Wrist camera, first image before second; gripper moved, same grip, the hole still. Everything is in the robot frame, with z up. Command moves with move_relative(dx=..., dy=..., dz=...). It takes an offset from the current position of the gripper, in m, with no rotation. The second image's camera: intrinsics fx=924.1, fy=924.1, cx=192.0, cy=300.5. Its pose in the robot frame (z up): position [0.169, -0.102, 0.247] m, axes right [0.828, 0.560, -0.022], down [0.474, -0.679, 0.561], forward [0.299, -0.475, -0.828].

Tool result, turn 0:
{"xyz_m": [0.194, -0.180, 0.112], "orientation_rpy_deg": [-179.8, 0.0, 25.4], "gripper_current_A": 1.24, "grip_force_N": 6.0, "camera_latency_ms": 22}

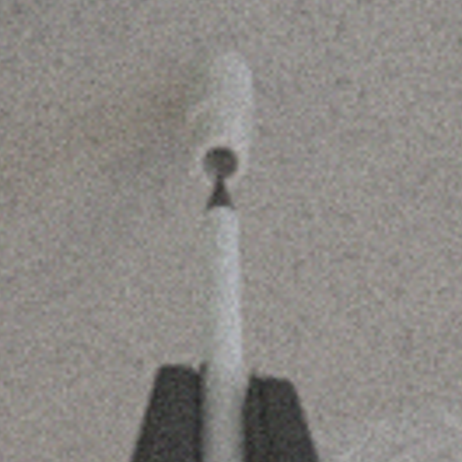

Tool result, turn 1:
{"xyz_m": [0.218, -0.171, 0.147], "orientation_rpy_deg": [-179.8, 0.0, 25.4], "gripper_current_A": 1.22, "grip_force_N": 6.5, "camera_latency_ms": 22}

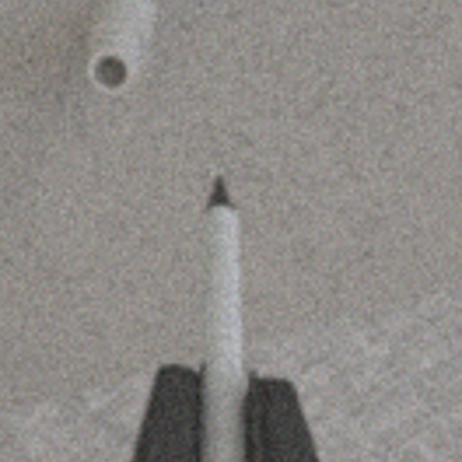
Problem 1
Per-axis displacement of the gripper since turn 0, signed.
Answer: [0.024, 0.009, 0.035]
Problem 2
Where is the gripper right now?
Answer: [0.218, -0.171, 0.147]
